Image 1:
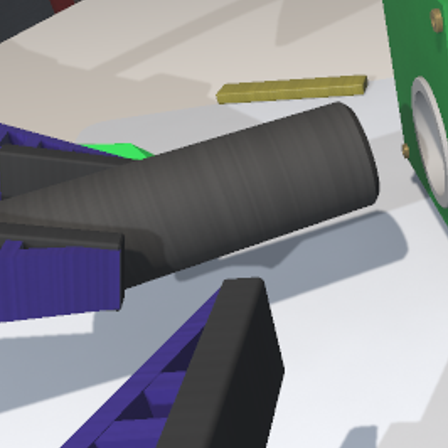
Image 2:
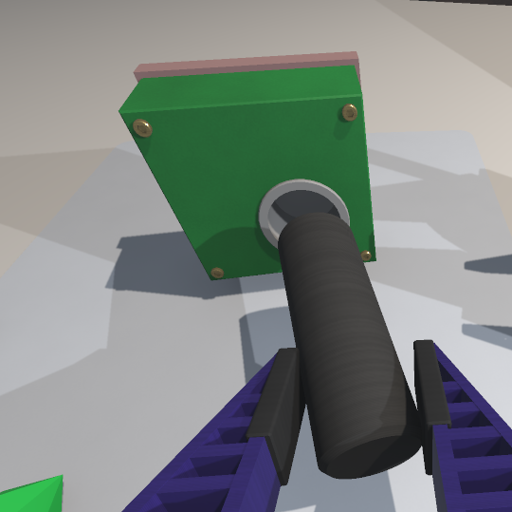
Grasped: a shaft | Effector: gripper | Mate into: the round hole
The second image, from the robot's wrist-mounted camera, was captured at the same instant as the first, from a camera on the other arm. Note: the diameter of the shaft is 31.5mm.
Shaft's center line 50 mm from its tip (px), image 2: (341, 332)

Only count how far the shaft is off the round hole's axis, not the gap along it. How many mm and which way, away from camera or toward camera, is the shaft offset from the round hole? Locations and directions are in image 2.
5.4 mm toward the camera.

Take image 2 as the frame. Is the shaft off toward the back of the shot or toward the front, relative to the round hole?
Toward the front
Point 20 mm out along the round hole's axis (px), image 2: (306, 250)
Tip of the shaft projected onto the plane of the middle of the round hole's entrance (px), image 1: (431, 136)
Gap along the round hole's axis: 21.6 mm
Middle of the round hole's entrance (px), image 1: (429, 144)
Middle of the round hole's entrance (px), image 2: (305, 223)
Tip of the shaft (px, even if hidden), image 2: (316, 242)
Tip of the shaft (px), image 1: (361, 151)
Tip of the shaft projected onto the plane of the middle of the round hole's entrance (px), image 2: (314, 213)
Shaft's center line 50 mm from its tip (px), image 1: (191, 205)

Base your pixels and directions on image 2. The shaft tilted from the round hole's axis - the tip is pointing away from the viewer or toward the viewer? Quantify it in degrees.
Toward, 1 degree
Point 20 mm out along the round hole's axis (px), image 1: (366, 157)

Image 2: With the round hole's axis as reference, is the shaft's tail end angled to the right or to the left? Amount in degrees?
Right, 8 degrees
